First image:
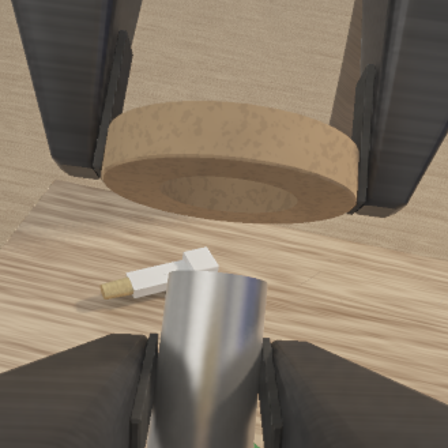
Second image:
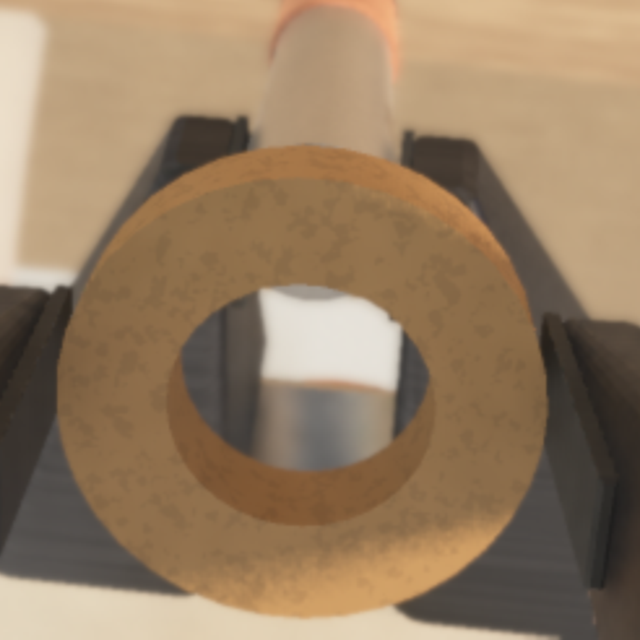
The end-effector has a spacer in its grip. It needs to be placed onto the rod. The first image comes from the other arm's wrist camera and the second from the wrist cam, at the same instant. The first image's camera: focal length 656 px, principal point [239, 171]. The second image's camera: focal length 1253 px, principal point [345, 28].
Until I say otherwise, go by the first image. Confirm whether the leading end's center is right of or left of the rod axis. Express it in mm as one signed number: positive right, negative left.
0.2
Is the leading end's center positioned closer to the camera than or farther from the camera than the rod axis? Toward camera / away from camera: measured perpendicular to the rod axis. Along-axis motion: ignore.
Closer
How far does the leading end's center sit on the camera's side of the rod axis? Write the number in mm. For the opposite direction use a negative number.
6.7
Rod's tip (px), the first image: [218, 278]
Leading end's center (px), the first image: [228, 196]
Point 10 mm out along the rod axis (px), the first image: [225, 210]
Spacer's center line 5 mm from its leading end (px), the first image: [231, 161]
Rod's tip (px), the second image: [315, 223]
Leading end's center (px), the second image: [305, 360]
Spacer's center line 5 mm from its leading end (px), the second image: [302, 395]
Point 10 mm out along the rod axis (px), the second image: [309, 276]
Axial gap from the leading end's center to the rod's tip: 10.6 mm
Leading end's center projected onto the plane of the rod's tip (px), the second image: [312, 297]
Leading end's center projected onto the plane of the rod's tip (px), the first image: [220, 272]
